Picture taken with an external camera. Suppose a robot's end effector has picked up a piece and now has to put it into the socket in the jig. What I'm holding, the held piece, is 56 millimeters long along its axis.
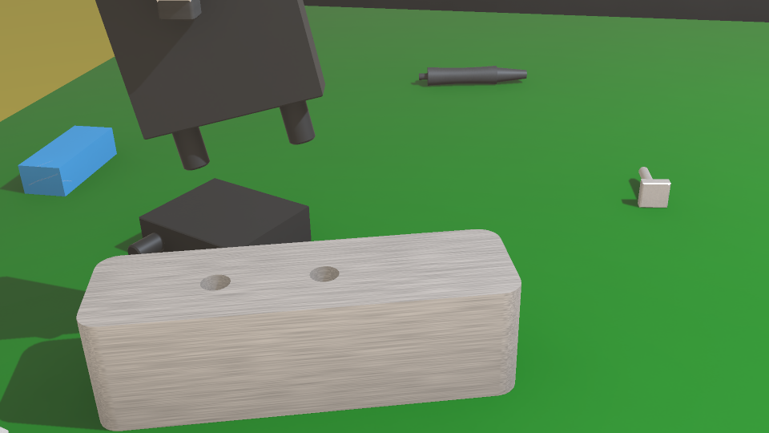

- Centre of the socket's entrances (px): x=270, y=278
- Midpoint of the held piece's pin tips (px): x=250, y=153
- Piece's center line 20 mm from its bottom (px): x=229, y=87
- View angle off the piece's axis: 77°
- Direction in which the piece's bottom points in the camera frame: [0.23, 0.91, 0.33]
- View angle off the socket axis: 59°
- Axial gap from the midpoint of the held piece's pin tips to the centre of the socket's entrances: 3.40 cm
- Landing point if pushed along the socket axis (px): x=260, y=253
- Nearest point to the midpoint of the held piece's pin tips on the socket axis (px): x=259, y=174

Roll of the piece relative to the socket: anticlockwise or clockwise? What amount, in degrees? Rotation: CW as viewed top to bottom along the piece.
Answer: 4° clockwise

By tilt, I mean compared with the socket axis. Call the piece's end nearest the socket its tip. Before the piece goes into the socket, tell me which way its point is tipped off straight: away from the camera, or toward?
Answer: Toward

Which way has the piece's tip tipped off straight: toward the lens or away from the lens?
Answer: Toward the lens, by 10°.

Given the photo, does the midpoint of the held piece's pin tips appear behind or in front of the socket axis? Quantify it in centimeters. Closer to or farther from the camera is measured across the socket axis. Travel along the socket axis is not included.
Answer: 1.52 cm behind
